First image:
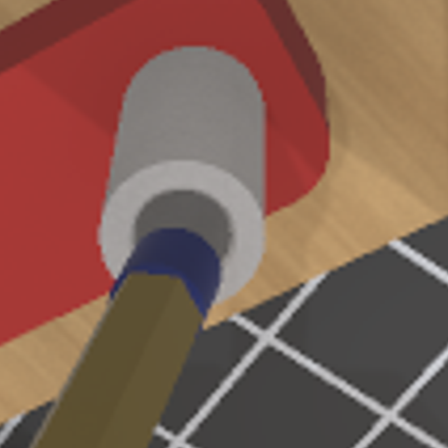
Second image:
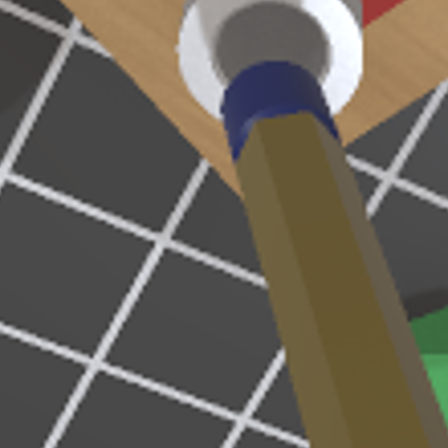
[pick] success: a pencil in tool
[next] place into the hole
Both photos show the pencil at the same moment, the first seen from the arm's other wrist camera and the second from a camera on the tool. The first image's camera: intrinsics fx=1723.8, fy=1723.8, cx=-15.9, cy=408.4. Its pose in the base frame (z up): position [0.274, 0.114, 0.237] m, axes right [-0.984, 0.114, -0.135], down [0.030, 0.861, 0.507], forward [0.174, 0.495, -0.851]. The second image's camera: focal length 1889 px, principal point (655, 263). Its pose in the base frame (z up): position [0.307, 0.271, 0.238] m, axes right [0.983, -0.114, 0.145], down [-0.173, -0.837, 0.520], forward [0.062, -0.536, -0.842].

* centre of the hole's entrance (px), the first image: (181, 237)
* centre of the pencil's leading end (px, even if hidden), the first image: (177, 266)
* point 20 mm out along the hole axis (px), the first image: (174, 323)
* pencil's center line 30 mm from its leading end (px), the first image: (109, 405)
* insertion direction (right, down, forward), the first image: [0.13, -0.51, 0.85]
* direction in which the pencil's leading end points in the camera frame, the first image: [0.29, -0.48, 0.83]
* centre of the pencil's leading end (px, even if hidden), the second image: (272, 103)
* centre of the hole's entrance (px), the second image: (271, 54)
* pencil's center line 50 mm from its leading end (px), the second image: (368, 403)
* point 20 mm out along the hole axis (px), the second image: (265, 150)
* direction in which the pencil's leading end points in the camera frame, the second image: [-0.30, -0.51, 0.81]
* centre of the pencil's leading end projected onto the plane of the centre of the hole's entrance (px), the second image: (274, 62)
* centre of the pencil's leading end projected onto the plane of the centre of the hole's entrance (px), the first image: (180, 230)
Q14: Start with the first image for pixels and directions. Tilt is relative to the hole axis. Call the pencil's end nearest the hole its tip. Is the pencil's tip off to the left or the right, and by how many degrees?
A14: The right, 9°
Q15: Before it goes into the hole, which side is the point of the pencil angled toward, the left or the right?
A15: It's angled toward the right.
